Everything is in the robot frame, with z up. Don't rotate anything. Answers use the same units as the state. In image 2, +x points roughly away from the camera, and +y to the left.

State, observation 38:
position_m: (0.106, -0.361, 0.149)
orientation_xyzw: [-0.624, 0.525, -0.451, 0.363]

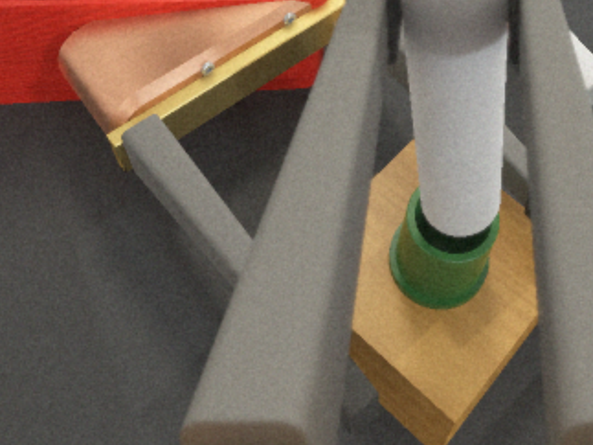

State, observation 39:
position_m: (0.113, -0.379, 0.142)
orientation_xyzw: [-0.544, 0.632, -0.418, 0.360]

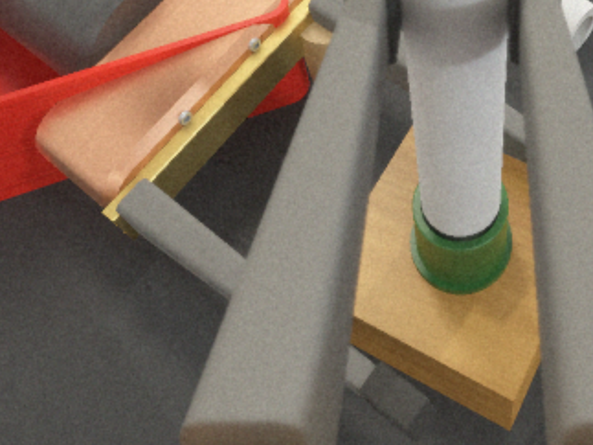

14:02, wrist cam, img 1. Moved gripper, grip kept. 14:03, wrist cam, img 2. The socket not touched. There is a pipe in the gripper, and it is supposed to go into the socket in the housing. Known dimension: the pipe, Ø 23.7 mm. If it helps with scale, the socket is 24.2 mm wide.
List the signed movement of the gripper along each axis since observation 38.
(0.007, -0.018, -0.007)
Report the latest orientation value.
[-0.544, 0.632, -0.418, 0.360]
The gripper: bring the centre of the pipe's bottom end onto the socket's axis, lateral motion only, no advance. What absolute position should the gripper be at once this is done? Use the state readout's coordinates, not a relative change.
(0.113, -0.379, 0.142)
